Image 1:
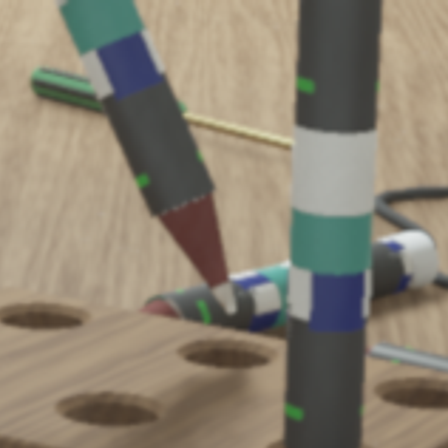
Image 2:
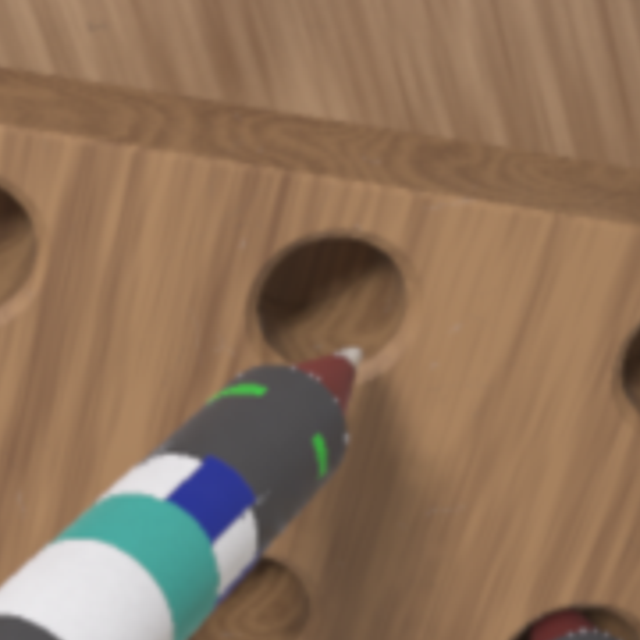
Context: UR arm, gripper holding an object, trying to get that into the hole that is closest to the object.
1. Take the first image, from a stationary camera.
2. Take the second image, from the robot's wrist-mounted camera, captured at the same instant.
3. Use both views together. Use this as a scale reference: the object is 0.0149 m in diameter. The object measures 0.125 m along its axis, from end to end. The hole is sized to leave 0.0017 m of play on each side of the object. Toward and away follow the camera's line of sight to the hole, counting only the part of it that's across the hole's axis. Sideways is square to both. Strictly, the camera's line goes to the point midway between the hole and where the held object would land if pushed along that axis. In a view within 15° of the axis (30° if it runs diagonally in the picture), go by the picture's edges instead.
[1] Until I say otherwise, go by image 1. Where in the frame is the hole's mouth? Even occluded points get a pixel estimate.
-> (227, 353)

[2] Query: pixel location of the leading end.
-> (232, 312)

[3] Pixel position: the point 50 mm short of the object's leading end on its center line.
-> (131, 84)

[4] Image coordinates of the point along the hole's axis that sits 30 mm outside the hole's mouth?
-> (231, 213)

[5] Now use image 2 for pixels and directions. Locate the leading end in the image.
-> (355, 354)

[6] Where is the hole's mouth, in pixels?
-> (333, 311)

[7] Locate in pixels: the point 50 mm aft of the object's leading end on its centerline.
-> (183, 527)

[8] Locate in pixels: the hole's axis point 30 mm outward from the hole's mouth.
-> (375, 426)

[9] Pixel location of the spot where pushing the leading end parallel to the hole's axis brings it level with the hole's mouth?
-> (342, 320)

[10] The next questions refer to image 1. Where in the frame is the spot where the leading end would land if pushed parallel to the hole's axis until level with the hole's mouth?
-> (231, 355)

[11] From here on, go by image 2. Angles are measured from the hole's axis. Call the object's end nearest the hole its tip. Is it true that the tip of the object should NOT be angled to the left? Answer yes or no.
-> no

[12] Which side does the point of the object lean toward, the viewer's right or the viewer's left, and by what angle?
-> The viewer's right, 25°

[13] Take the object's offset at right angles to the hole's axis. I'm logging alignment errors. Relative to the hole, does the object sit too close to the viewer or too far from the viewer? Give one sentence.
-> It sits too far from the viewer.

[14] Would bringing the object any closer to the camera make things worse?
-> No

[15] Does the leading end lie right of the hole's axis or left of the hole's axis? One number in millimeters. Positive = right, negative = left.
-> 1

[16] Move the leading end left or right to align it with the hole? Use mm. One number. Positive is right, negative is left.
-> -1

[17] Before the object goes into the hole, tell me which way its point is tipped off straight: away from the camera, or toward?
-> Away

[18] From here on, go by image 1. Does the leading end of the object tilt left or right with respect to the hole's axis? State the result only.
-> Right

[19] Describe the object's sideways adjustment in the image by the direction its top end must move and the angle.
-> Right, 26°
